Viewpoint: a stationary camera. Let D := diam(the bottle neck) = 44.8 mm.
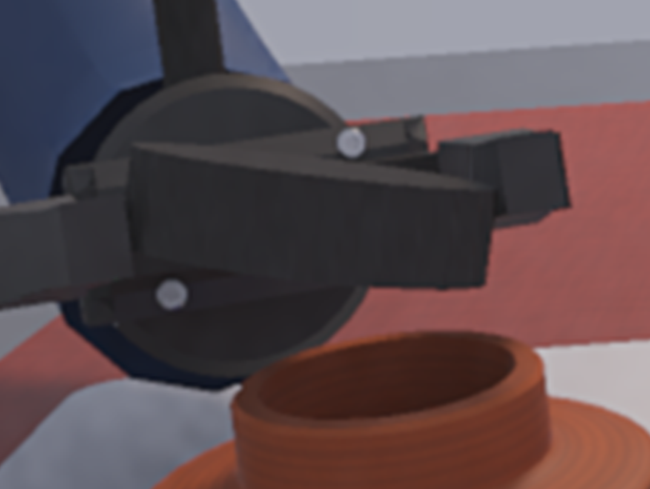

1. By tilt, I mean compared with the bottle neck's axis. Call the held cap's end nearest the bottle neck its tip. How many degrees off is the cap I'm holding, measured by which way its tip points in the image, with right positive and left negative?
-14.2°

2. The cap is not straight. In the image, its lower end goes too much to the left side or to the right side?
left
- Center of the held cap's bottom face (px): (304, 263)
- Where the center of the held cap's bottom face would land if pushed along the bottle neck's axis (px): (318, 379)

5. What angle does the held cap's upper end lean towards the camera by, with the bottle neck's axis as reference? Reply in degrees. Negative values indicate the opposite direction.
-8.9

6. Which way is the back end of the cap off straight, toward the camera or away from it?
Away from the camera, by 8.9°.
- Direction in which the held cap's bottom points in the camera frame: [-0.13, 0.99, -0.03]
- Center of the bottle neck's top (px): (387, 376)
